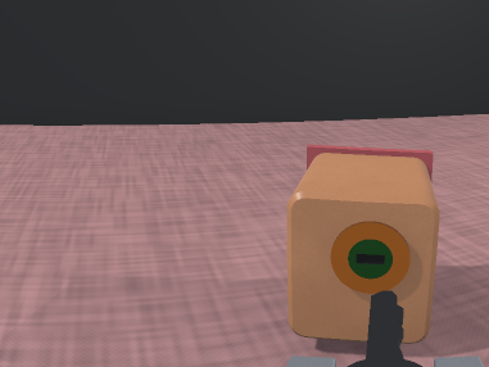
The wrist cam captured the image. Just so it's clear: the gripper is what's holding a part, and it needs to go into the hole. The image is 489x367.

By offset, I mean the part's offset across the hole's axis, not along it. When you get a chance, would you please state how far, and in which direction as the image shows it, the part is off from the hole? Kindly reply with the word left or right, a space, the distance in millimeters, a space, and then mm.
right 5.4 mm
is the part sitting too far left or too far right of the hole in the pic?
too far right
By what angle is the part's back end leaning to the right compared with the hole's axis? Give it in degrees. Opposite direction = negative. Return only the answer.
0
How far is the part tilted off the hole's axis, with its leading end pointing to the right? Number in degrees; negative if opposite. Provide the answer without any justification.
0
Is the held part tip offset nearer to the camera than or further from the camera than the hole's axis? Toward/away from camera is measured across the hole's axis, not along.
nearer
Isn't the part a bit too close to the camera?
Yes
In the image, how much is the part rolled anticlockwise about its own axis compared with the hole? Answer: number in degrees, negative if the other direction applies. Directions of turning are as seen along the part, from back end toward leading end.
3
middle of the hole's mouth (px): (370, 259)
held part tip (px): (387, 295)
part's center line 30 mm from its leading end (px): (385, 358)
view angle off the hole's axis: 25°
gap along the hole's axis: 2.72 cm
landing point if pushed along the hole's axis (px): (387, 254)
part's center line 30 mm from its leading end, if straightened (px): (386, 357)
